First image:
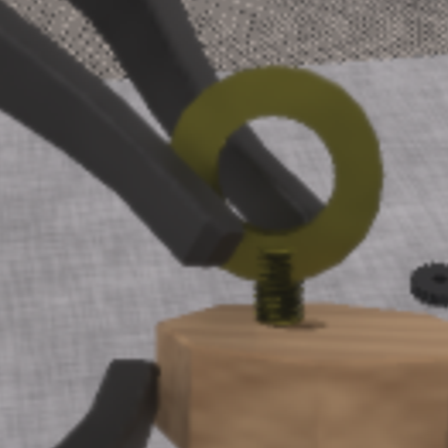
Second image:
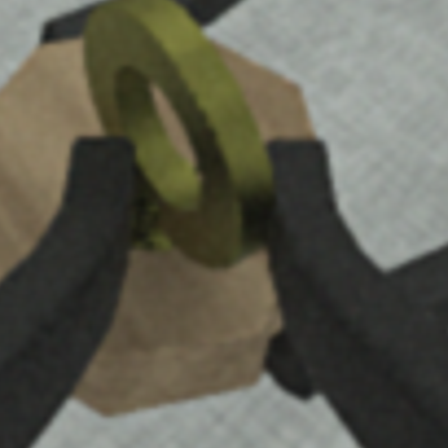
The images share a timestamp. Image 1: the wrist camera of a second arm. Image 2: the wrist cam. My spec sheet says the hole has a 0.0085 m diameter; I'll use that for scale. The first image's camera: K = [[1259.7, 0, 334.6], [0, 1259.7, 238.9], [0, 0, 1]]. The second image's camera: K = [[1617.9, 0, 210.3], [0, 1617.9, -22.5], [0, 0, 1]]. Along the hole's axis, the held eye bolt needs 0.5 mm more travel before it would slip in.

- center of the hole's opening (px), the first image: (295, 323)
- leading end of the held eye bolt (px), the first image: (279, 319)
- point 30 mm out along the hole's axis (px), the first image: (302, 126)
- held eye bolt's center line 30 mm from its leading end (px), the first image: (273, 122)
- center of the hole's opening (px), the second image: (143, 214)
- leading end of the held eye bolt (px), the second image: (155, 225)
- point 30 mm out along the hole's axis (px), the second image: (136, 80)
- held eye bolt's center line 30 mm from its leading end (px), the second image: (181, 92)
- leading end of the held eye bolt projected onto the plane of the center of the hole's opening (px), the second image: (155, 227)
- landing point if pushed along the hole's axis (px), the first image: (279, 323)
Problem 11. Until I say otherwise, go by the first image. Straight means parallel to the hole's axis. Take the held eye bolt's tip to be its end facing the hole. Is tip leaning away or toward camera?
away
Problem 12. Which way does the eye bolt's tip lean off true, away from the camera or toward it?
Away
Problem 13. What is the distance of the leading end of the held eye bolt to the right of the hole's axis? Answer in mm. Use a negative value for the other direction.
-2.4
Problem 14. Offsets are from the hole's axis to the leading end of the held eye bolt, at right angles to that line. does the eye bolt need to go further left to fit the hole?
no
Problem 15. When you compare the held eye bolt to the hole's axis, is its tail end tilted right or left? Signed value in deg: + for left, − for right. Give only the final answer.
4
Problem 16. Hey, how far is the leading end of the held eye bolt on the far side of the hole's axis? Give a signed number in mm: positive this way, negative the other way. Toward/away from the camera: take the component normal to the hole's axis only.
-0.2
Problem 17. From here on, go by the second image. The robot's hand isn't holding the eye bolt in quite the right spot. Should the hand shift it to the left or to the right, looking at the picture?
It should shift it to the left.
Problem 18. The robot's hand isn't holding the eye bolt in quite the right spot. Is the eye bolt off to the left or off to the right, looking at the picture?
It's off to the right.
